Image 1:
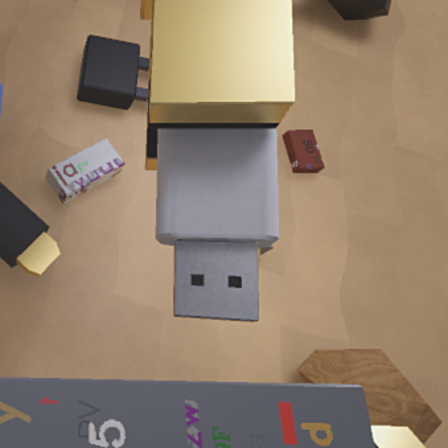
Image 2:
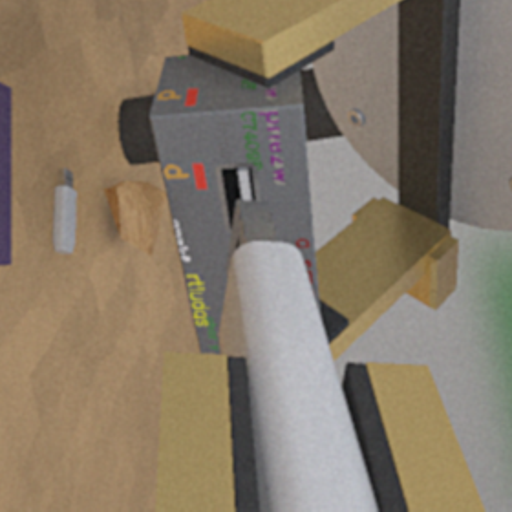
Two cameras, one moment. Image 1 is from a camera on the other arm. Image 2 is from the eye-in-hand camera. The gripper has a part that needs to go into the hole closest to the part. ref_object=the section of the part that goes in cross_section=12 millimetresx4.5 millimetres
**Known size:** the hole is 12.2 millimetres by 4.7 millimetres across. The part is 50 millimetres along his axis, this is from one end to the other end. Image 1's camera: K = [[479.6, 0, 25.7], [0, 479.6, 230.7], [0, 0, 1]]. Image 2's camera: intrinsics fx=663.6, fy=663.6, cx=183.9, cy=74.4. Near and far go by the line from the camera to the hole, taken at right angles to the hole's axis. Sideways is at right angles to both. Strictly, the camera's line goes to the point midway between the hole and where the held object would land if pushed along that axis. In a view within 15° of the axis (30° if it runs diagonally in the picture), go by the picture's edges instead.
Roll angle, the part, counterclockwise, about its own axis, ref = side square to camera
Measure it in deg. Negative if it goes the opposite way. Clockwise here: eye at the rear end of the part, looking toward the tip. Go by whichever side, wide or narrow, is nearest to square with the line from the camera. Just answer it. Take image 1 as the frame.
7

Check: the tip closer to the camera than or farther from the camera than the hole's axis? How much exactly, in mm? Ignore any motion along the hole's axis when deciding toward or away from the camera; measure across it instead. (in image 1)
closer, 0.7 mm

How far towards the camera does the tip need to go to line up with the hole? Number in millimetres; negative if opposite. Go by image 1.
-0.7

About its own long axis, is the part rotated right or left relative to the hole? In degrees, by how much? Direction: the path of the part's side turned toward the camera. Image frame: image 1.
left, 15°

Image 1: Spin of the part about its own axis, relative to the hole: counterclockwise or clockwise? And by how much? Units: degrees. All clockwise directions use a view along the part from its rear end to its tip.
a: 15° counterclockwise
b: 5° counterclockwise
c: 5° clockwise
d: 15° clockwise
d

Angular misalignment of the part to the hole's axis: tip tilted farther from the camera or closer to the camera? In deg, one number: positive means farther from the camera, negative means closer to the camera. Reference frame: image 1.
7
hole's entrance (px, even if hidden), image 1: [207, 384]
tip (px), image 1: [214, 319]
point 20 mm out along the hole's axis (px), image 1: [194, 256]
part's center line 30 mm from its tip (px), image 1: [214, 136]
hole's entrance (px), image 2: [240, 199]
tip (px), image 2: [246, 234]
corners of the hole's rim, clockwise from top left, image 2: [220, 168], [251, 166], [259, 228], [230, 229]
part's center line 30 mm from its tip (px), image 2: [284, 427]
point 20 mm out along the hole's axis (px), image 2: [236, 300]
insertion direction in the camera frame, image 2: [0.10, -0.49, 0.86]
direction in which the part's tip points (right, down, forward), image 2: [-0.04, -0.43, 0.90]
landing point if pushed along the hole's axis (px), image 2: [247, 190]
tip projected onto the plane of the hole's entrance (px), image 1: [221, 384]
